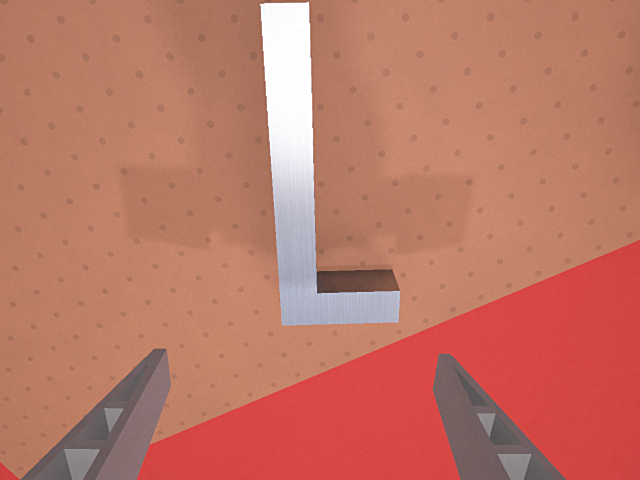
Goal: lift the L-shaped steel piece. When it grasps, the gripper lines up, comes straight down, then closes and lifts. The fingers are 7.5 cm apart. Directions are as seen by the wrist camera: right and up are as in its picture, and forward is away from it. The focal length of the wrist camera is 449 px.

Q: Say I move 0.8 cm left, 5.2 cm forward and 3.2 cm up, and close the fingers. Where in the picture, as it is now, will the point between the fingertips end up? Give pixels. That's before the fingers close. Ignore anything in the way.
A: [288, 251]

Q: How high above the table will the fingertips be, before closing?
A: 1.3 cm

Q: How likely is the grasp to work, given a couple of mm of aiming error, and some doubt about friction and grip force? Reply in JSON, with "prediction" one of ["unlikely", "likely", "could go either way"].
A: {"prediction": "likely"}
